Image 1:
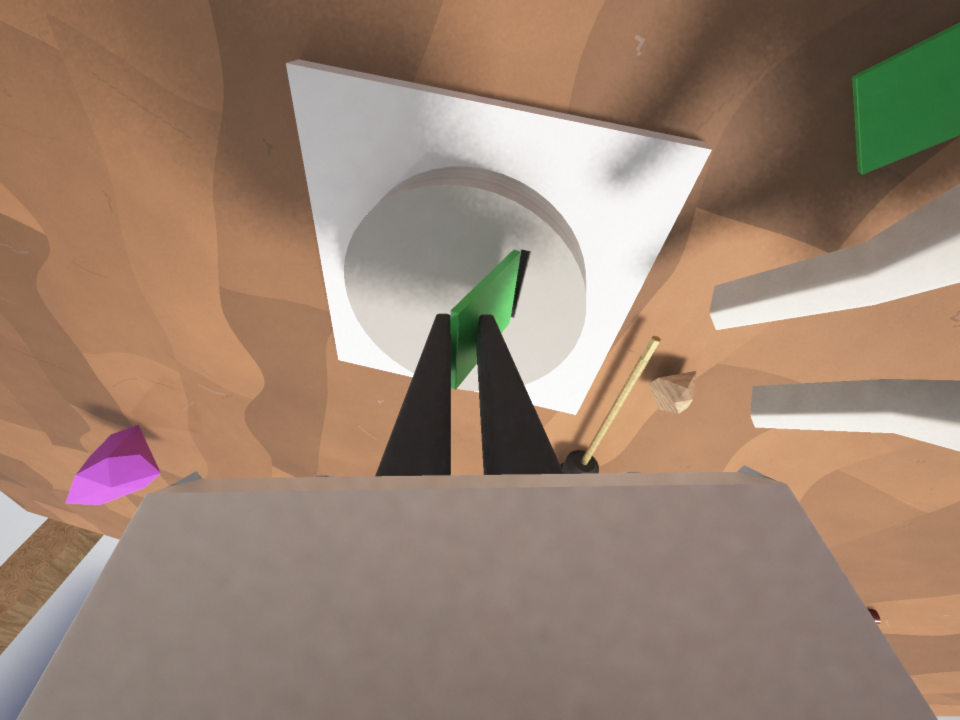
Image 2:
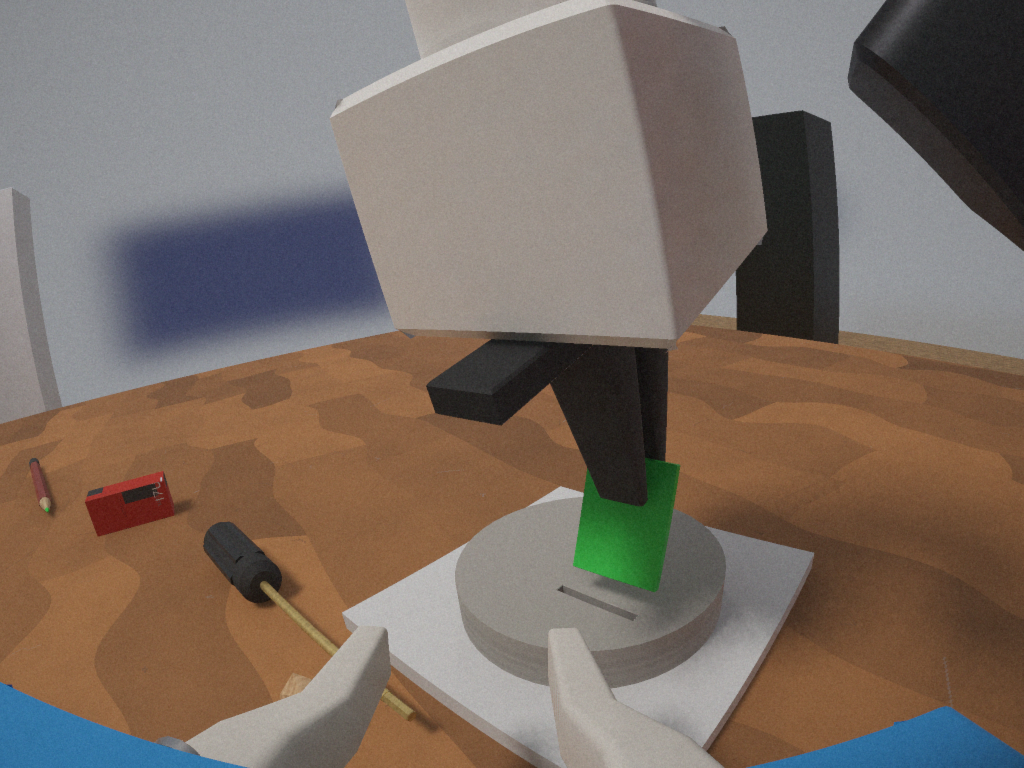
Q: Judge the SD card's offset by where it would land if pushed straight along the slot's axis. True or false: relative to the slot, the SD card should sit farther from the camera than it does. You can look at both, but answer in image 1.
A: True
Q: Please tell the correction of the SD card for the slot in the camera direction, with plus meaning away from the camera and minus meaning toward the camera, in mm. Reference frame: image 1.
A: +4.7 mm
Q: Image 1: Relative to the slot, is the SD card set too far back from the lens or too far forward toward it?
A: Too far forward toward the lens, 4.7 mm.
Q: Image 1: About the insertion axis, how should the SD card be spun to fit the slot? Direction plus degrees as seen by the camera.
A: CW 4°
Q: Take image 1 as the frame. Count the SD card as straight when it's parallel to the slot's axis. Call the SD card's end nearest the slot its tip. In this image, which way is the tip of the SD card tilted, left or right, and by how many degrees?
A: Right, 18 degrees
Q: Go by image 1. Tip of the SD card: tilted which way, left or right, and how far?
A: 18° to the right
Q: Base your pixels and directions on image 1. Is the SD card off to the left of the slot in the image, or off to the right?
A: It's off to the left.
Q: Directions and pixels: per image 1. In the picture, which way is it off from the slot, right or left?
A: left
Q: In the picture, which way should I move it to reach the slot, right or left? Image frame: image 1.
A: right
